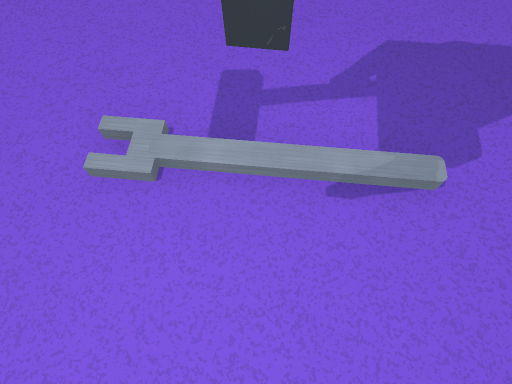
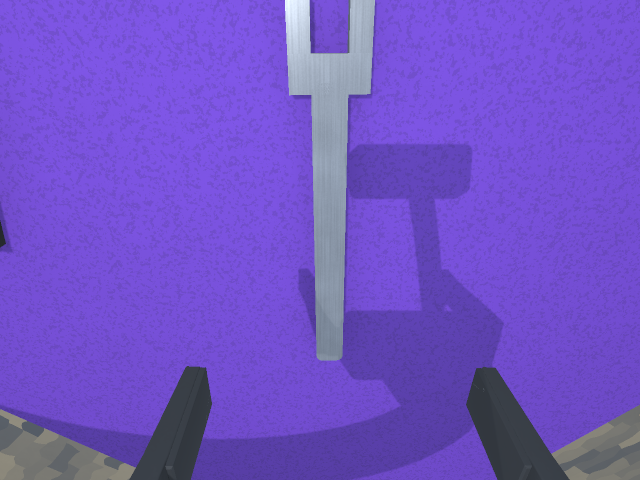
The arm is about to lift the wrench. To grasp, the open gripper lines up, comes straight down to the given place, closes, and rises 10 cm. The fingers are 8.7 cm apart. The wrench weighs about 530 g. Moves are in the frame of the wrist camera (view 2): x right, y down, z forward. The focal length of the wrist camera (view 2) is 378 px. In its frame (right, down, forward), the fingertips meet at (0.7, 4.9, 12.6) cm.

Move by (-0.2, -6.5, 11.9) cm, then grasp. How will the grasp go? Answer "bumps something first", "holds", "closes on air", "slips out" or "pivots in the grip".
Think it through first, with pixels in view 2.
Open fingertips: (260, 213) and (394, 215)
Their height above the table: 0.7 cm
Way in: clear.
The fingers overlap it by 0.5 cm from their tips.
Width at the pads: 2.0 cm
Once gripped, the pads press on it head-on.
Weight: about 530 g
Center of mass: (329, 199), 1.0 cm horizontally from the middle of where it's gripped
The pads can hold that.
Answer: holds
